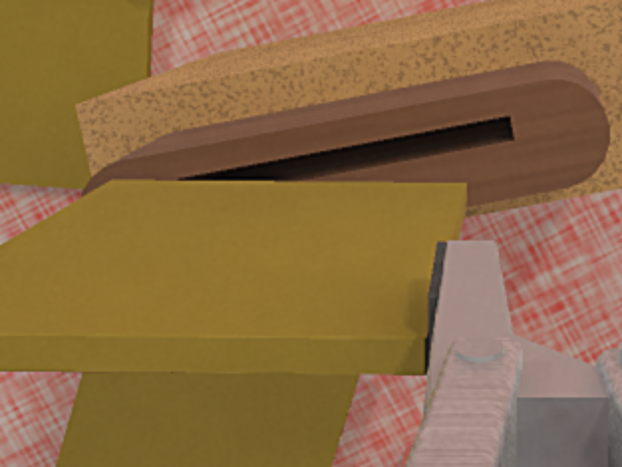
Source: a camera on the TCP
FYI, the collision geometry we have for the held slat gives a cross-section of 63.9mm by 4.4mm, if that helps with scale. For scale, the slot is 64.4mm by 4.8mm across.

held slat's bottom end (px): [289, 193]
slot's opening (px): [345, 159]
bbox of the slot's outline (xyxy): [177, 115, 514, 203]
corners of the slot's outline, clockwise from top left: [177, 178], [509, 115], [514, 140], [182, 203]
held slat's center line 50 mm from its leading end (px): [218, 268]
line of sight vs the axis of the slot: 14 degrees
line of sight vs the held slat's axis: 16 degrees
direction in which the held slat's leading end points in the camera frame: [0.00, -0.10, 1.00]

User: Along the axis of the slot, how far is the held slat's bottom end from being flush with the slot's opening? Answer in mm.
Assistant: Hard to tell when looking along the axis: about 6 to 30 mm. A side view would help.
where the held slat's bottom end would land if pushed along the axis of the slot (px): [301, 180]
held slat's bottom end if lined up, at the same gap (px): [335, 171]

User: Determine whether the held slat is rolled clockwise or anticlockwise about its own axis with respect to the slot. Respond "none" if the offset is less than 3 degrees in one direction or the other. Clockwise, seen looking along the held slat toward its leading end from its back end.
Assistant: clockwise

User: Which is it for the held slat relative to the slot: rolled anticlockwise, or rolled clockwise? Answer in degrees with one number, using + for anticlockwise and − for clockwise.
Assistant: -11

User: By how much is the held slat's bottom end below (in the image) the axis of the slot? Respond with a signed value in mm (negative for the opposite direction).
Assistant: 4.0

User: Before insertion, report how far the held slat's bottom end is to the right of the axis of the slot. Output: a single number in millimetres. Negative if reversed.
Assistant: -8.4

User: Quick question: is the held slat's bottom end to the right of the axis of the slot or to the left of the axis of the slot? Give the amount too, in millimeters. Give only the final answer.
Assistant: left, 8.4 mm
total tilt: 0 degrees
